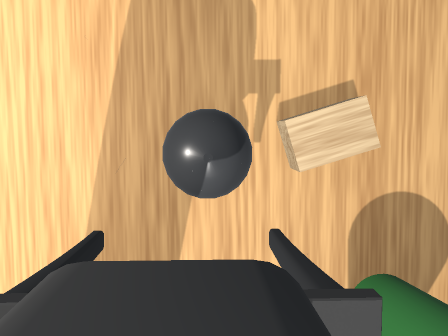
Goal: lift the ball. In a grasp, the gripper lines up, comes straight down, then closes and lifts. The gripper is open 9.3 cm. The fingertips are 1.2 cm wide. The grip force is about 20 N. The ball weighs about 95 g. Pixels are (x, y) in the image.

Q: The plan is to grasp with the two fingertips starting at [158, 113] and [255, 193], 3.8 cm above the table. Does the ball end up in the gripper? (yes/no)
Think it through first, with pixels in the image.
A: Way in: clear.
The fingers overlap it by 2.9 cm from their tips.
Width at the pads: 6.5 cm
Once gripped, the pads press on it about 10° from head-on.
Weight: about 95 g
Center of mass: [207, 153], 0.1 cm horizontally from the middle of where it's gripped
The pads can hold that.
Answer: yes
